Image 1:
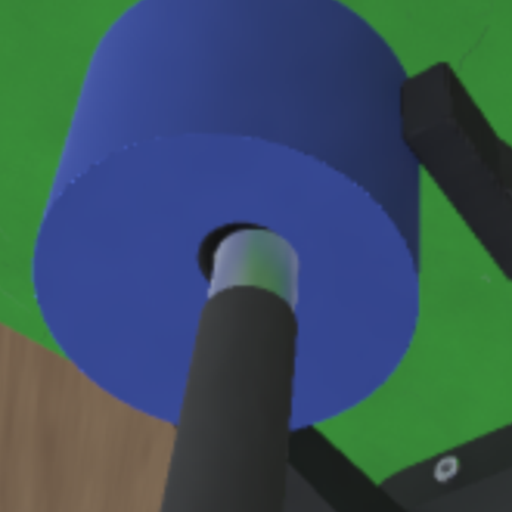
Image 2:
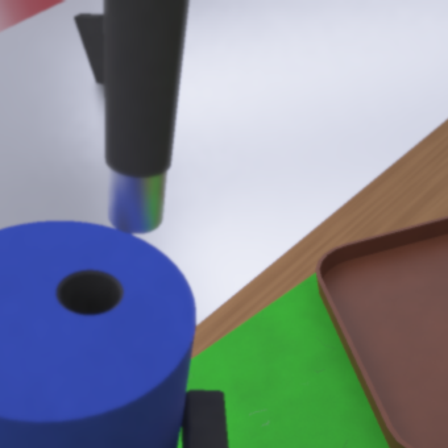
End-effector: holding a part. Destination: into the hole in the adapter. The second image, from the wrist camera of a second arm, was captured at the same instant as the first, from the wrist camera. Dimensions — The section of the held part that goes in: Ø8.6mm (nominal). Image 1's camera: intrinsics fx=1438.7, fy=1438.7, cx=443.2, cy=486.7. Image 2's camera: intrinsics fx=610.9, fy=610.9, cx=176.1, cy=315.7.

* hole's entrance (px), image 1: (245, 261)
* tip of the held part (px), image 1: (257, 261)
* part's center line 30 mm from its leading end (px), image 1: (229, 465)
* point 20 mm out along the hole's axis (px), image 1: (229, 381)
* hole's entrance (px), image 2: (89, 291)
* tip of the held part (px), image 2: (135, 218)
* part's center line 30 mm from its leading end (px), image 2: (145, 15)
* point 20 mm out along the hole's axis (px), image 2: (87, 185)
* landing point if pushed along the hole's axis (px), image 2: (133, 270)
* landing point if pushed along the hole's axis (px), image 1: (265, 199)

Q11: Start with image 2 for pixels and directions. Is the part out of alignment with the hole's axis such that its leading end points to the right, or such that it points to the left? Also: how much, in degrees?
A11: 0°

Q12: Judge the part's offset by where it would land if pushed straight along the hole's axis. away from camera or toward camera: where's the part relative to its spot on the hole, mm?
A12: away from camera, 5.3 mm

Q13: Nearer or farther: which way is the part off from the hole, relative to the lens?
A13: Farther

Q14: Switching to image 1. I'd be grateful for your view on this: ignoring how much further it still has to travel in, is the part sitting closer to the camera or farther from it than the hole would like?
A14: closer

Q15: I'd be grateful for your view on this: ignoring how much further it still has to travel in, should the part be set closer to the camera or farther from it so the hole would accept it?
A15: farther
